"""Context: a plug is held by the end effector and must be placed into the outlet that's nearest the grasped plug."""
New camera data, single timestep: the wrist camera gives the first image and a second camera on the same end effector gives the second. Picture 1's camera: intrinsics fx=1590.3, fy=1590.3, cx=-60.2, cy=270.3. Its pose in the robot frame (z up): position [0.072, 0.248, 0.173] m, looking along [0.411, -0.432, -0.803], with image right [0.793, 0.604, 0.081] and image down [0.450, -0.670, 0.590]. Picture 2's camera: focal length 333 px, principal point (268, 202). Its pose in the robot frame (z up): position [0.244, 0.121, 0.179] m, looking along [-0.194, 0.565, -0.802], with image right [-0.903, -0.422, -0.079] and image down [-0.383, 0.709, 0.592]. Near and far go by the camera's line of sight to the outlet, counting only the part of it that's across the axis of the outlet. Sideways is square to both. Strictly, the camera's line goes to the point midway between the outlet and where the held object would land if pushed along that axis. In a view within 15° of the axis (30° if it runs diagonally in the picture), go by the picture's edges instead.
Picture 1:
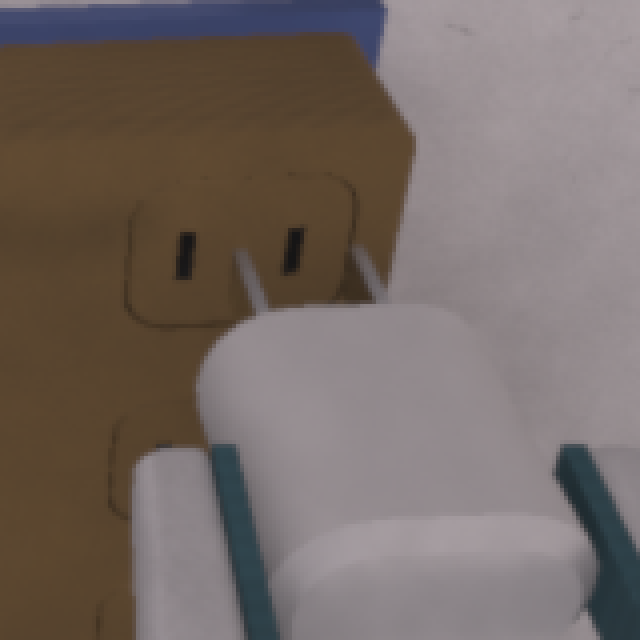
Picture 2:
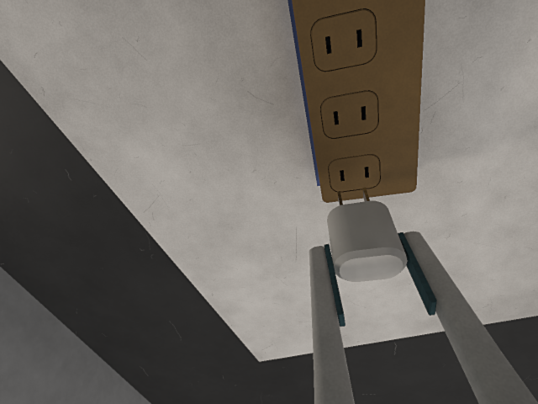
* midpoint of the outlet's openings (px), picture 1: (239, 254)
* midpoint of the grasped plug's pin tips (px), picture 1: (293, 270)
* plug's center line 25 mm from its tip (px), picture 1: (355, 418)
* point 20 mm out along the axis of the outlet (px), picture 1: (283, 363)
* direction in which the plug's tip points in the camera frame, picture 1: [-0.06, -0.57, 0.82]
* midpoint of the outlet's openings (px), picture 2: (354, 174)
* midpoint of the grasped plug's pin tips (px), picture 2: (351, 193)
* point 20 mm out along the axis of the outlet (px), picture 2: (359, 195)
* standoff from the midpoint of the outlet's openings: 10 mm
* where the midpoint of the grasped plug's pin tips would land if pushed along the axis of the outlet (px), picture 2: (349, 182)
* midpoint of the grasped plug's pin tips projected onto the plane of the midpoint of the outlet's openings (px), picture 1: (270, 216)

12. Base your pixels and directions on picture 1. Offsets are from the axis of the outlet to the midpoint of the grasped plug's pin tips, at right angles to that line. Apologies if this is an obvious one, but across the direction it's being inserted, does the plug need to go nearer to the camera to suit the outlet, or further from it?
further

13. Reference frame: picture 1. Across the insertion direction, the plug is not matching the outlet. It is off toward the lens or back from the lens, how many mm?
Toward the lens, 3 mm.

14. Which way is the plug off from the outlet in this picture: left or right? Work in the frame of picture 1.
right

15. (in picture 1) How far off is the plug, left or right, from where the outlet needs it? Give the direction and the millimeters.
5 mm right

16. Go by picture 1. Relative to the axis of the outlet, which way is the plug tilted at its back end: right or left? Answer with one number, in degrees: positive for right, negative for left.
-1

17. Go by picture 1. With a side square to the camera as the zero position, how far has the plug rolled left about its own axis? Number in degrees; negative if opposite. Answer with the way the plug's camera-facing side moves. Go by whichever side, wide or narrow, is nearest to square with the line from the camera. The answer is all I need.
-25

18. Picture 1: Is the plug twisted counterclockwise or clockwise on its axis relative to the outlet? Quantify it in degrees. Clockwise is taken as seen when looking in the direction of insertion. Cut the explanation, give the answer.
0°

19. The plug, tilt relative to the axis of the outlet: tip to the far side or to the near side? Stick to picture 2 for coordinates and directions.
near side

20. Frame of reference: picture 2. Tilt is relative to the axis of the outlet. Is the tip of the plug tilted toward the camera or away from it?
toward
